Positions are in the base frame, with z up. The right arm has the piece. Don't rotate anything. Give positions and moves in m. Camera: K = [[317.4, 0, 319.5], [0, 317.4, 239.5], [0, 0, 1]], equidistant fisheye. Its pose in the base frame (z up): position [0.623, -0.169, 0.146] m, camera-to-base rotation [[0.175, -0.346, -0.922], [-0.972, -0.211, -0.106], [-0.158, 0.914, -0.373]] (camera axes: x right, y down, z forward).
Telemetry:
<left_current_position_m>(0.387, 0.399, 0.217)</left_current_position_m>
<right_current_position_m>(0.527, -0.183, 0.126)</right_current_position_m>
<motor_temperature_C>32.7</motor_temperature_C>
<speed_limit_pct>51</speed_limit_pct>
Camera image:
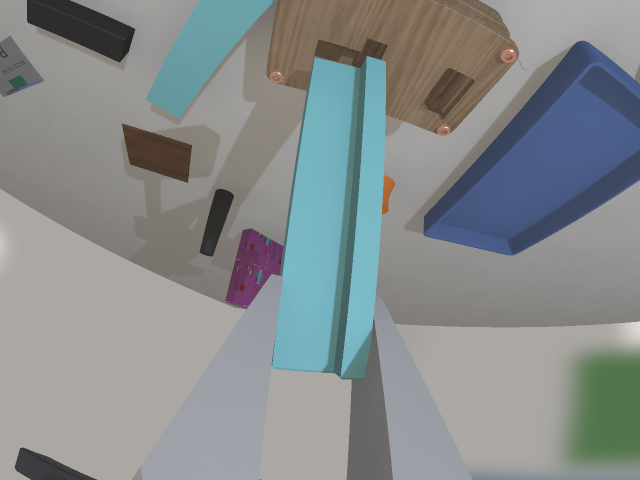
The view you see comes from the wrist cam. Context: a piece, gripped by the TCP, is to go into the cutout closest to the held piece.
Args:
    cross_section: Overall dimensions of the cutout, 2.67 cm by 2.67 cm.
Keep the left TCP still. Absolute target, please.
(0.387, 0.399, 0.217)
